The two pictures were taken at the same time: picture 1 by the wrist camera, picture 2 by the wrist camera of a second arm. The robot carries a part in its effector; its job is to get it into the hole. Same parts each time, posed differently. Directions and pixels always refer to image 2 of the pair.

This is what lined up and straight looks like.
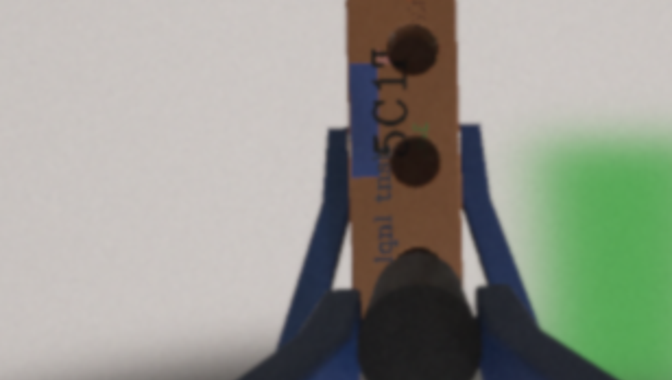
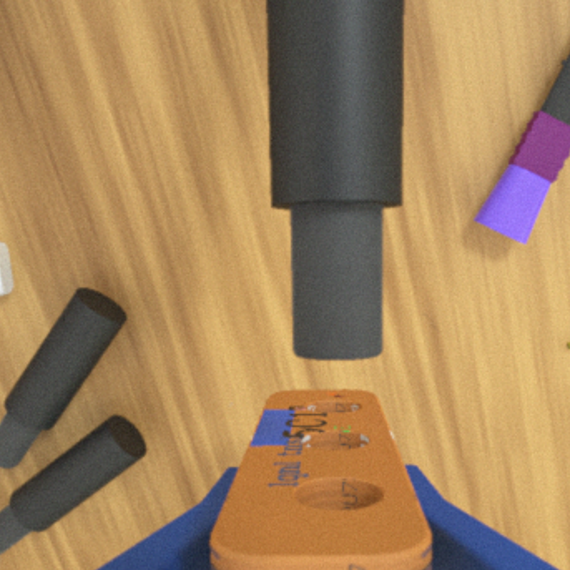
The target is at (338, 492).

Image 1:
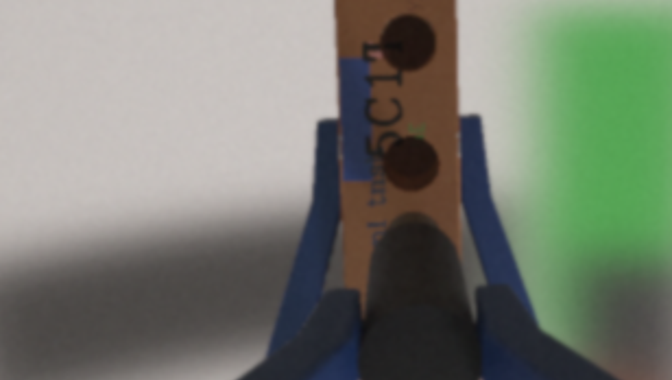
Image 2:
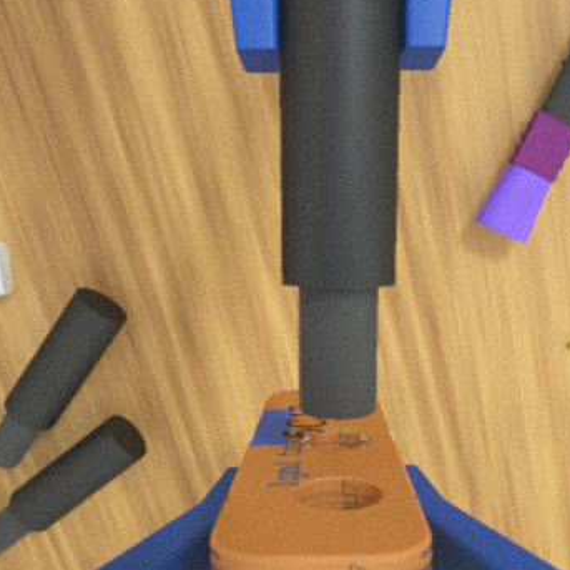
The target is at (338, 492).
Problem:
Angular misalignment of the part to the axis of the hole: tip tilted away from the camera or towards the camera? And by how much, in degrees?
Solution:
2° away
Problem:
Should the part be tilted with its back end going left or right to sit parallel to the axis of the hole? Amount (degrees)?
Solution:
1° left
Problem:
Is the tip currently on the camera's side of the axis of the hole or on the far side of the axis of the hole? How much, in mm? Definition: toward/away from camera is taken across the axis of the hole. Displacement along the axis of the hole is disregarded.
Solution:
11.7 mm to the far side
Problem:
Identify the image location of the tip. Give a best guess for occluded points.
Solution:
(337, 409)
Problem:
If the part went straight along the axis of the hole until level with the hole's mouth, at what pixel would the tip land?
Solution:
(338, 465)
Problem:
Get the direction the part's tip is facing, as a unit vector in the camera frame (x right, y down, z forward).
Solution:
[0.00, 0.98, 0.18]
